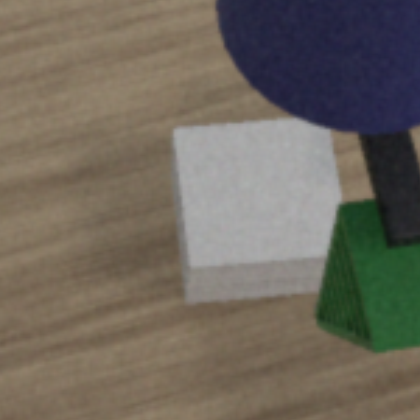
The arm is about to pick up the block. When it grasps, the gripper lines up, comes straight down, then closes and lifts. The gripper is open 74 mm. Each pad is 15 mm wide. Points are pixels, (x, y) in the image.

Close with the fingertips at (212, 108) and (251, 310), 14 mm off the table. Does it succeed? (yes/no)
yes
